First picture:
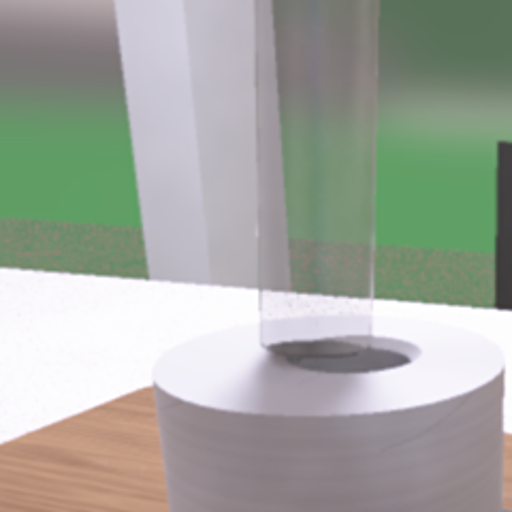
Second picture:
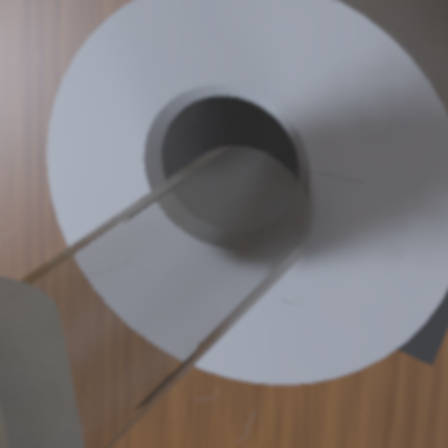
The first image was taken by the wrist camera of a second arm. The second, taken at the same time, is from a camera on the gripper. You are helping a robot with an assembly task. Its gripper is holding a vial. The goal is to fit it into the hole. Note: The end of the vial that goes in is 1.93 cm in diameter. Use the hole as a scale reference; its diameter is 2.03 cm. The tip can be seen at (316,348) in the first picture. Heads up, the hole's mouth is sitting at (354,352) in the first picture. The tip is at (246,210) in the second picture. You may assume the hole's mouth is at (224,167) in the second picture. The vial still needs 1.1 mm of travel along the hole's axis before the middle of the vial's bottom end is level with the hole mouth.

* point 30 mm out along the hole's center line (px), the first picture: (347,183)
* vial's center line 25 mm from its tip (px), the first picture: (317,205)
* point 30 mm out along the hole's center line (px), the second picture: (154,240)
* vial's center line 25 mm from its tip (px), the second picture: (172,272)
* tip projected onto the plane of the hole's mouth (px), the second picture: (248,208)
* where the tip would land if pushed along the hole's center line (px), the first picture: (317,354)
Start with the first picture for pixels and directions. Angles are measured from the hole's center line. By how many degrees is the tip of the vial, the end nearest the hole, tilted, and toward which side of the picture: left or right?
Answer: 3.2° to the left
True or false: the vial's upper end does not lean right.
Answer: false
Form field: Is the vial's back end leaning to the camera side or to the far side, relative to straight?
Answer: The back end leans 5.1° to the far side.
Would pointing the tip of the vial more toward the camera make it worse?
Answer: Yes
